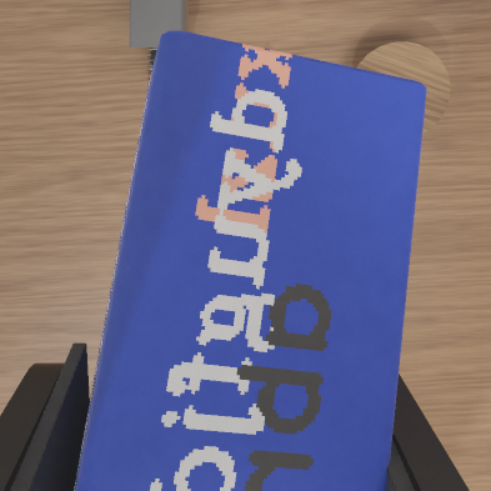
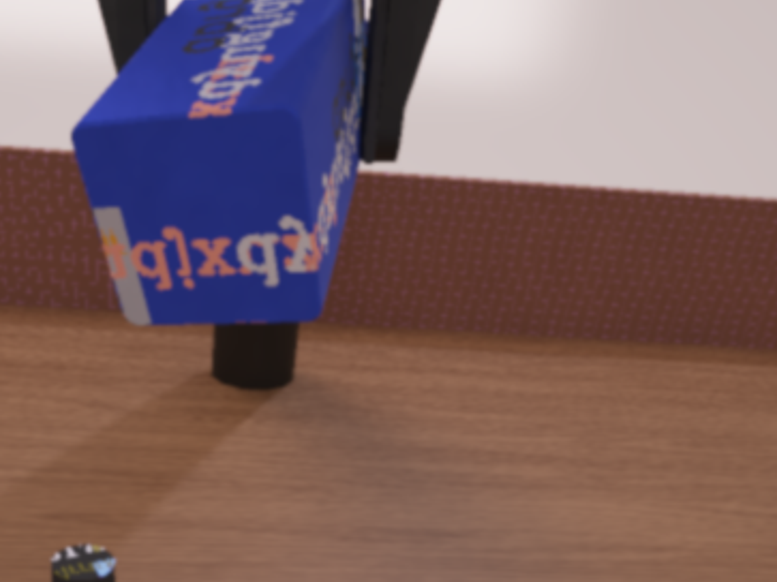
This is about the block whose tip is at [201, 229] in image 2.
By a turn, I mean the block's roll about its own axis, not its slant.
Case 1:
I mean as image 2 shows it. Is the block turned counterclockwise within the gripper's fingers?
yes
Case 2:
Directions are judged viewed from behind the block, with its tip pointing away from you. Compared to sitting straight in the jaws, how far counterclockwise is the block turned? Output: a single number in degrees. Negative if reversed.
-10.2
